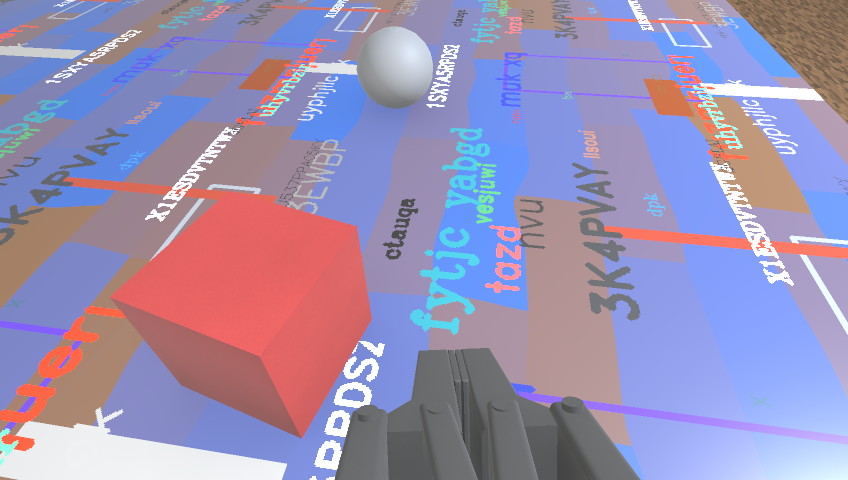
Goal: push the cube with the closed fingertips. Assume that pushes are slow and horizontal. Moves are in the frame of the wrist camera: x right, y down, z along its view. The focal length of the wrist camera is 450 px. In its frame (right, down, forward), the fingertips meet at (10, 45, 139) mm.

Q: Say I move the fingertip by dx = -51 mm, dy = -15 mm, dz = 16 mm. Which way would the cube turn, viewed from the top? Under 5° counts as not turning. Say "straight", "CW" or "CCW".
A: straight
